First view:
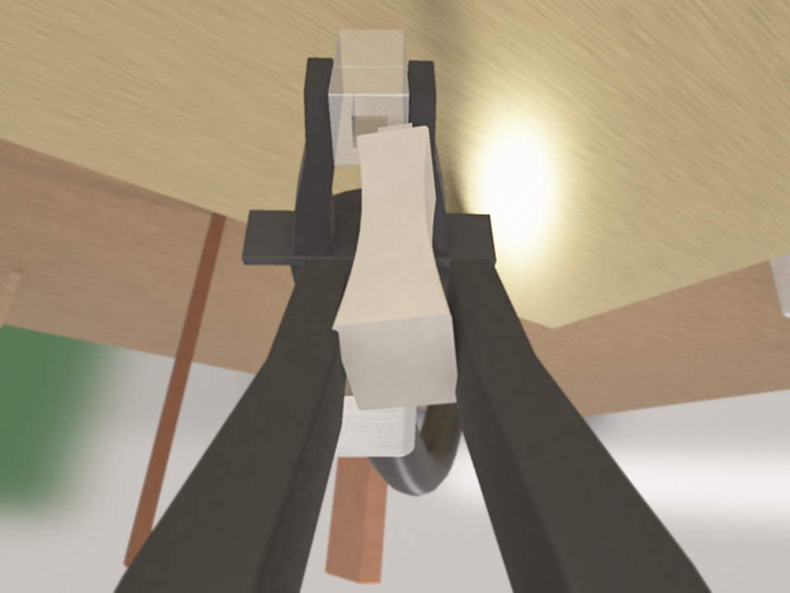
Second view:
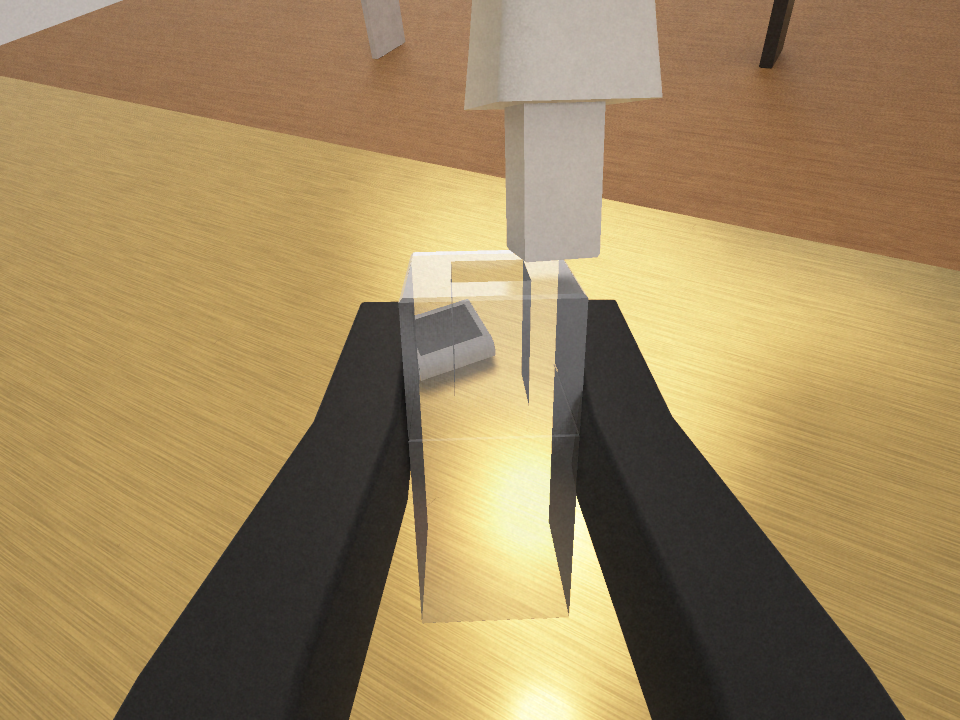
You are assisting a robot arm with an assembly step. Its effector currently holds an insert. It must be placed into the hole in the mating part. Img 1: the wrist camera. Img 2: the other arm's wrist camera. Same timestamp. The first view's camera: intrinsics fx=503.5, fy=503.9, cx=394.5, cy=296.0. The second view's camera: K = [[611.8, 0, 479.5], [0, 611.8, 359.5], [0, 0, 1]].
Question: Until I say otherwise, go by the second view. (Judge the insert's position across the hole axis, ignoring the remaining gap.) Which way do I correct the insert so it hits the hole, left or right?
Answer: left

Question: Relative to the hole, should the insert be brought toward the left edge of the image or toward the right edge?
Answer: It should be brought toward the left edge.

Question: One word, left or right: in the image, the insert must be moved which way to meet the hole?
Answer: left

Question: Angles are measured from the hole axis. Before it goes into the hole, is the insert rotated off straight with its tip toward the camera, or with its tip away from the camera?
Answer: It's rotated with its tip toward the camera.

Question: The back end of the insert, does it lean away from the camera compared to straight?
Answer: Yes
